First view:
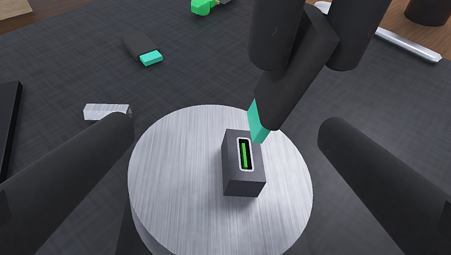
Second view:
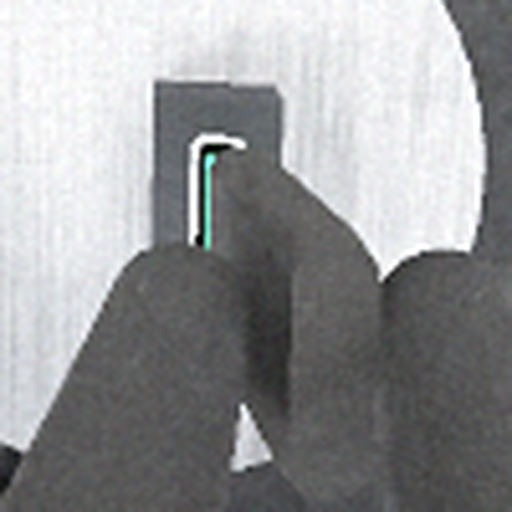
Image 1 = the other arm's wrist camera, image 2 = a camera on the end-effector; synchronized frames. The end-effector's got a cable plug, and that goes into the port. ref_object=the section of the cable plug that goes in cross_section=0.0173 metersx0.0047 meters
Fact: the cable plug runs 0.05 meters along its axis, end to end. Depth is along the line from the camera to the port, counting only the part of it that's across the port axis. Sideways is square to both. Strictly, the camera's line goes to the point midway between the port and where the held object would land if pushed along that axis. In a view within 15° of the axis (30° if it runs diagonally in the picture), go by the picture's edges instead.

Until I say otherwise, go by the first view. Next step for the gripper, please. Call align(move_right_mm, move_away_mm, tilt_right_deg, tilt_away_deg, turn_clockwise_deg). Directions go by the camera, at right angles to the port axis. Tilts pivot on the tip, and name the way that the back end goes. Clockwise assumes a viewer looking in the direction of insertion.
align(0.8, -1.8, -7, -3, 2)
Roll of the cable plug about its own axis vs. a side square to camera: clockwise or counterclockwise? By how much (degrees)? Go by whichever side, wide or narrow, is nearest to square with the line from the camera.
counterclockwise, 31.1°
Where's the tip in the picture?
(254, 127)
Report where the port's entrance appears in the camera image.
(245, 153)
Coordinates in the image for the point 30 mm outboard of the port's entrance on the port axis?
(264, 108)
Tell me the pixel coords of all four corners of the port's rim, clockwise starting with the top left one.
(238, 138), (248, 139), (252, 169), (241, 169)
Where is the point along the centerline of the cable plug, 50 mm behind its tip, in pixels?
(318, 21)
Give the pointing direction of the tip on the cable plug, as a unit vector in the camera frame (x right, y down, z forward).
[-0.32, 0.64, 0.70]
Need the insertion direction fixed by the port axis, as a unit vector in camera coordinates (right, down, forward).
[-0.19, 0.65, 0.73]
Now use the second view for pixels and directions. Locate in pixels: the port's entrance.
(215, 210)
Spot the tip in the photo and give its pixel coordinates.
(223, 226)
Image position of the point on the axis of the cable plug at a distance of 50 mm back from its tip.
(333, 375)
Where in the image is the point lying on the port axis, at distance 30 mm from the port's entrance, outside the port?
(228, 276)
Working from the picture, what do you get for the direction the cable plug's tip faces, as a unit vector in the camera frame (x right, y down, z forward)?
[-0.24, -0.30, 0.92]
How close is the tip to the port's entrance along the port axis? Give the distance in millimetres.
16.4 mm
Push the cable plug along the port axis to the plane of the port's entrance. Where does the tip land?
(216, 195)
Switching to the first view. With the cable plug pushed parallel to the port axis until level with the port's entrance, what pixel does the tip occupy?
(244, 150)
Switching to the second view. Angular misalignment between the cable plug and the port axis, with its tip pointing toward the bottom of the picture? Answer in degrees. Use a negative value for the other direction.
0.0
